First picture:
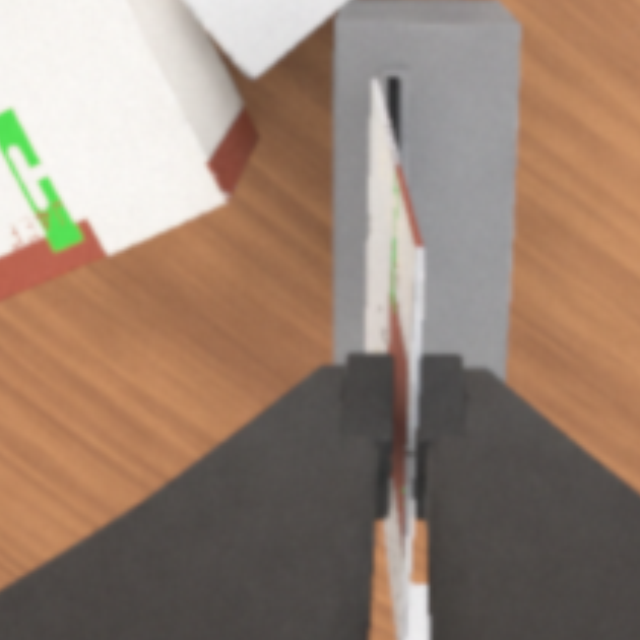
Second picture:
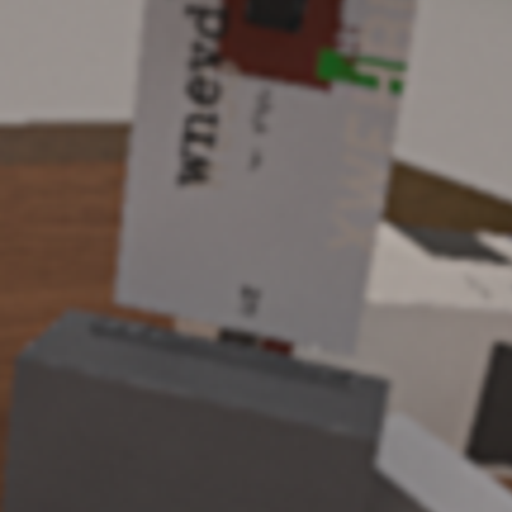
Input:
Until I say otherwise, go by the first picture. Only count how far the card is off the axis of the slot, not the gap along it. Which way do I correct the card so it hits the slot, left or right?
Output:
right
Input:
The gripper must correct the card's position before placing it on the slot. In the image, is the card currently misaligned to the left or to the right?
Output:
To the left
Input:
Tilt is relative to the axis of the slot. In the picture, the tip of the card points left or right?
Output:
left
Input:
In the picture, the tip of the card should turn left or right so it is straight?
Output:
right
